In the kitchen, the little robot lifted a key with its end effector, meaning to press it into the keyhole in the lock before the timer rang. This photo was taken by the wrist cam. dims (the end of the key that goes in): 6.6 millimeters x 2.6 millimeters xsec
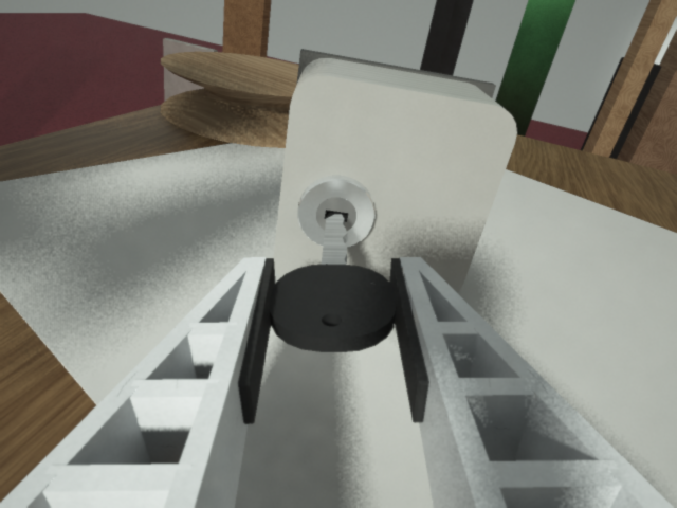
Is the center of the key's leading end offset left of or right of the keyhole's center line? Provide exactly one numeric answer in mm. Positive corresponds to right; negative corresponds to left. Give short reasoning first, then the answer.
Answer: Tip at (338, 218), keyhole at (336, 215)
Gap along the axis ≈ 9.6 mm
Pushed straight in, it lands at (338, 204)
Its miss has a component of 1.7 px right
Scale that way ≈ 3.24 px/mm
Offset = 1.7 / 3.24 = 0.5 mm
So: 0.5
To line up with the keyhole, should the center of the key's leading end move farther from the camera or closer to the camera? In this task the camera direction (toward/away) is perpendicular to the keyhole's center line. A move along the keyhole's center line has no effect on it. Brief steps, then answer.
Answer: Tip at (338, 218), keyhole at (336, 215)
Gap along the axis ≈ 9.6 mm
Pushed straight in, it lands at (338, 204)
Its miss has a component of 11.4 px closer to the camera
Scale that way ≈ 2.94 px/mm
Offset = 11.4 / 2.94 = 3.9 mm
So: Farther
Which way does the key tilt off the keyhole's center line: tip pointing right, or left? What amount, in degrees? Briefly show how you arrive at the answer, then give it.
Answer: Tip at (338, 218)
50 mm back along its center line: (331, 330)
If it were straight, that would be at (337, 331)
The difference has a component of 5.9 px left
At about 5.09 px/mm, that's 5.9 / 5.09 = 1.2 mm
Its tail end leans asin(1.2 / 50) = 1° that way, so its tip points right
So: Right, 1°
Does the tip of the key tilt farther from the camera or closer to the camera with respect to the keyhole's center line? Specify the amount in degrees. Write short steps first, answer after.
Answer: If it were straight, the key would be seen about 26° from end-on
It's seen about 26° from end-on
Its tail end leans 26 - 26 = 0°
So: 0°
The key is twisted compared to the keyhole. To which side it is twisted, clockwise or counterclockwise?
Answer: Counterclockwise
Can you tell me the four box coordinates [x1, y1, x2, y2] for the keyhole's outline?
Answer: [324, 209, 348, 222]
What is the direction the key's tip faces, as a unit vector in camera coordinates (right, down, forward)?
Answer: [0.03, -0.50, 0.86]
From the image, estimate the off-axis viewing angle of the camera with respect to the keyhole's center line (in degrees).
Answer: 26°
